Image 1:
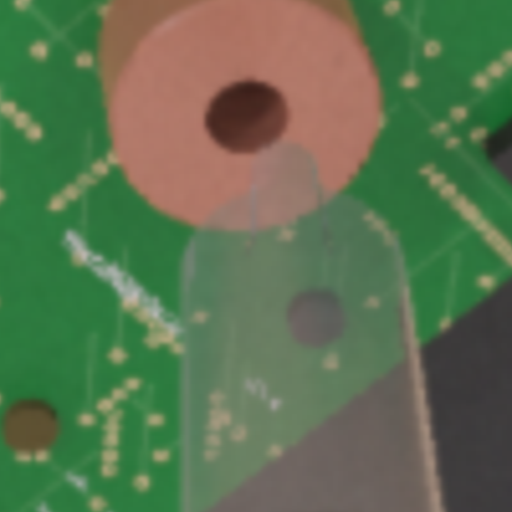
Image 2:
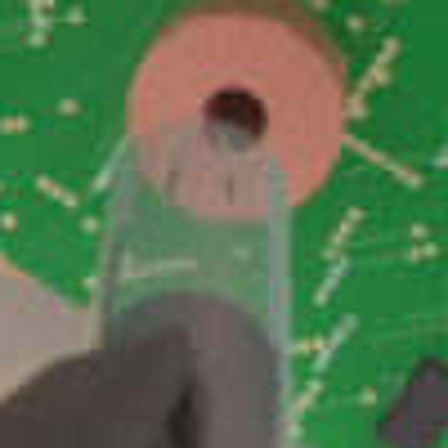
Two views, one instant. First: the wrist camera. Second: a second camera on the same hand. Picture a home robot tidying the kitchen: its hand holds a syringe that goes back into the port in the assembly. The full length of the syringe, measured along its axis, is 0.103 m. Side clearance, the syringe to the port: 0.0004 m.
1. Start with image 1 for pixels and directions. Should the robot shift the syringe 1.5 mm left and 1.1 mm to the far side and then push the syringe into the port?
No. Tilt the syringe's tail end 6.8° right, pivoting on its tip. Then make that move, and guide it straight in.
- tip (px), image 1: [284, 167]
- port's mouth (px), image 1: [247, 117]
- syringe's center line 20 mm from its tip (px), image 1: [298, 348]
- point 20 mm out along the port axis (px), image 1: [290, 269]
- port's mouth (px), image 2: [234, 119]
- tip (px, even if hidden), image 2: [204, 142]
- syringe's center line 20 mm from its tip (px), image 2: [196, 240]
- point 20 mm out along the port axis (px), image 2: [211, 188]
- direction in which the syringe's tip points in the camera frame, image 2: [0.00, -0.25, 0.97]
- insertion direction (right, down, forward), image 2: [0.08, -0.16, 0.98]
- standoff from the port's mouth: 9.6 mm
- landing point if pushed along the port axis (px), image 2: [215, 111]
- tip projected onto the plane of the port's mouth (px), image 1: [263, 99]
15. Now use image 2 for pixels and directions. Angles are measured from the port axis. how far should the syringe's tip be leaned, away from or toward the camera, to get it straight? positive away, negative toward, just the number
+3.5°
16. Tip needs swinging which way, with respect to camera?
Away from the camera.
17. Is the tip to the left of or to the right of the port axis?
left
